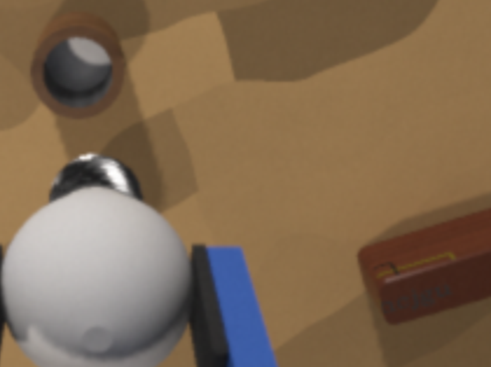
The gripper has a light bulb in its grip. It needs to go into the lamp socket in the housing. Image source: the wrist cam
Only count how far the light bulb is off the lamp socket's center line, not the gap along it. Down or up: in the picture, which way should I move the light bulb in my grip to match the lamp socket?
up
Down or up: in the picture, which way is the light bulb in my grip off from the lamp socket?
down
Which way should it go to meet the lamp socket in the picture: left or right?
Left
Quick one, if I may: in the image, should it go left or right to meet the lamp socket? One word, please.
left
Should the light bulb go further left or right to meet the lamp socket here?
left
